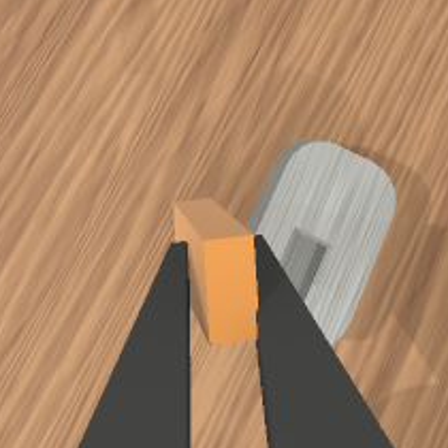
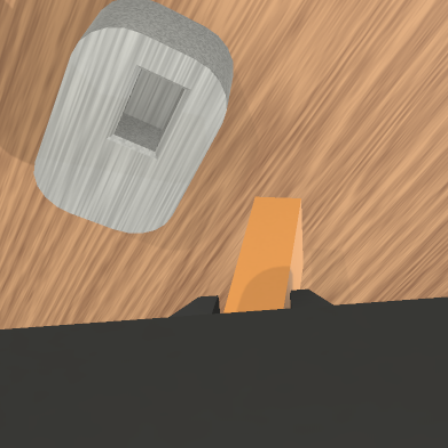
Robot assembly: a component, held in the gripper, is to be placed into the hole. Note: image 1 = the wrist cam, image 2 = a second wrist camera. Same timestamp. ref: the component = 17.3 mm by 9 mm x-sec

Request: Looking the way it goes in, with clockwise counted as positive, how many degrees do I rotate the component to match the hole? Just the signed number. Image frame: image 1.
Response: +30.3
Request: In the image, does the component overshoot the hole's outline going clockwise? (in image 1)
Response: No.
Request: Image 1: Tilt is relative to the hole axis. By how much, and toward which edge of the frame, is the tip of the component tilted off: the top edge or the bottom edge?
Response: 2.1° toward the top edge
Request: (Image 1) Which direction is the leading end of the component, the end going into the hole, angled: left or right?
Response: left
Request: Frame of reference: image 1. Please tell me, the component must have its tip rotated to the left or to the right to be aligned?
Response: To the right.
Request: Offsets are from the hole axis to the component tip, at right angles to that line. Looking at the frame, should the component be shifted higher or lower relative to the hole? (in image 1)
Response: Lower
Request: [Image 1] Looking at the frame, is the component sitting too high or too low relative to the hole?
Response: Too high
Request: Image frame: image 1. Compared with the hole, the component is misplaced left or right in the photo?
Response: Left
